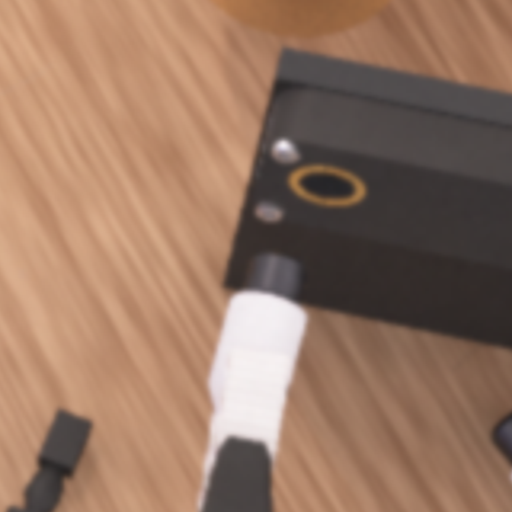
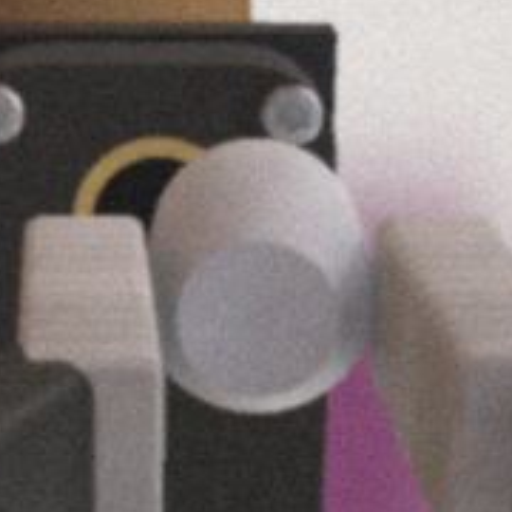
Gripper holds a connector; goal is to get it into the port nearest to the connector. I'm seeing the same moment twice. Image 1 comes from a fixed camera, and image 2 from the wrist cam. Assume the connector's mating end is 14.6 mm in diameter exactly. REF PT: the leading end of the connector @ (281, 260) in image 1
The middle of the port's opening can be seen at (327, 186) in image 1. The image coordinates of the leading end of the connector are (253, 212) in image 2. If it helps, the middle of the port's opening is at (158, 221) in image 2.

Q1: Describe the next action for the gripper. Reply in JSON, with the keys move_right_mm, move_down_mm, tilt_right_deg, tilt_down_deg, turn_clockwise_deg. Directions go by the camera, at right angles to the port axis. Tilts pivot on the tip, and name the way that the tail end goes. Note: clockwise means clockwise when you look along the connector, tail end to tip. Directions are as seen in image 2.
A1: {"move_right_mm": -9.1, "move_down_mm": 8.1, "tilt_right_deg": 3, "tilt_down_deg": 3, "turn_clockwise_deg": 0}
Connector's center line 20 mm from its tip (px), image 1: (262, 331)
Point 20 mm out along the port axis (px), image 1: (313, 253)
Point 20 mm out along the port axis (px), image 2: (160, 267)
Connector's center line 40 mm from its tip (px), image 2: (257, 309)
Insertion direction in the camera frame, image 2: [0.04, -0.31, 0.95]
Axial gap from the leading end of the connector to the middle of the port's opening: 28.4 mm
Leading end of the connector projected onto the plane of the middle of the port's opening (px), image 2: (238, 153)
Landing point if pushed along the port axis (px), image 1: (301, 163)

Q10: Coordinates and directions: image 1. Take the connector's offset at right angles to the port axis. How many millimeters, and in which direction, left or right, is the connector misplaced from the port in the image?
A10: 7.6 mm, left
